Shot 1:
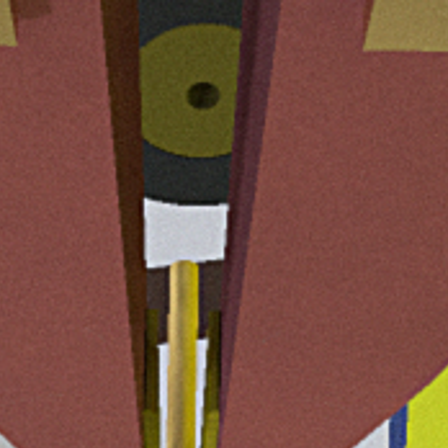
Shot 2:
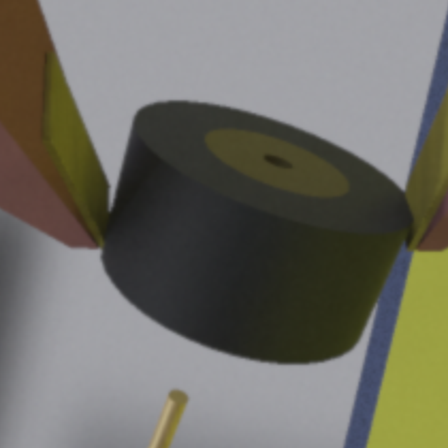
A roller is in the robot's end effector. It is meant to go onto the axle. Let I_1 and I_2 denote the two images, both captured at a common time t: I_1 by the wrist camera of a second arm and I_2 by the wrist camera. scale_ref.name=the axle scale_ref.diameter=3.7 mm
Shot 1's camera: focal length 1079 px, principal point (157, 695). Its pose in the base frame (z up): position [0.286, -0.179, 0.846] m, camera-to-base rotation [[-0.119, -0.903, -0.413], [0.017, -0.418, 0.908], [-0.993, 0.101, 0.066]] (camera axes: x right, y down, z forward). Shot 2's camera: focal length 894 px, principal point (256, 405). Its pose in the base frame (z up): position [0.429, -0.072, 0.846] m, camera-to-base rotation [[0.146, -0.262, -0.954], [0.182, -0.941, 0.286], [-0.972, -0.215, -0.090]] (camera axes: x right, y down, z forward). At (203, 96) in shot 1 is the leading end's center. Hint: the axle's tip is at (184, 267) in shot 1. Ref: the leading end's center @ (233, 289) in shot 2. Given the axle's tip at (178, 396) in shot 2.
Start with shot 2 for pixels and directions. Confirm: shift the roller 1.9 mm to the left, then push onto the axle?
No. Tilt the roller's back end 2° to the right and 7° nearer to the camera, pivoting on its leading end. Then make that move, and push it straight on.
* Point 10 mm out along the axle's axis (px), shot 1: (186, 196)
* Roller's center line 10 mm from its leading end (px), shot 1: (202, 36)
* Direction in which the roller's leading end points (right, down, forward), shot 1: [-0.01, 0.96, -0.28]
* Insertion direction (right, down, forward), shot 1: [-0.02, 0.99, -0.15]
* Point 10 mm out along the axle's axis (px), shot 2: (195, 354)
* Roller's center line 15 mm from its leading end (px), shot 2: (263, 203)
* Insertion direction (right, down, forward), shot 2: [-0.33, 0.71, 0.62]
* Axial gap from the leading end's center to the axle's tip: 24.6 mm
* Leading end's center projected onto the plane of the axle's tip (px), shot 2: (189, 399)
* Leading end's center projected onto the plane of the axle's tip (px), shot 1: (199, 267)
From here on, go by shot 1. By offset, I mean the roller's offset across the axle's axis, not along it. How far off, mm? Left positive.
-2.0 mm
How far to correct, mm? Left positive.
2.0 mm
